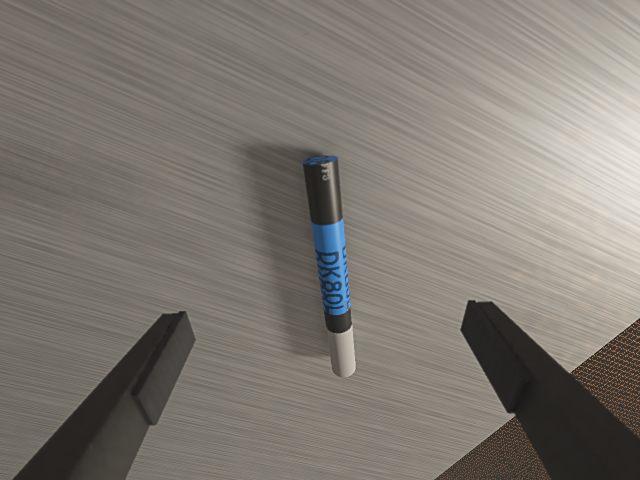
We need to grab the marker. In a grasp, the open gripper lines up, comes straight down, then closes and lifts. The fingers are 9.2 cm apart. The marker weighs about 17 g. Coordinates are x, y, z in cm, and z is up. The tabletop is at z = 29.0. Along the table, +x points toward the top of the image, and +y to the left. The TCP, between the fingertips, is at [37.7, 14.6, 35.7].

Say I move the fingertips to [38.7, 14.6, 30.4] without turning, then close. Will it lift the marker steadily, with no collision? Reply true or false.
false
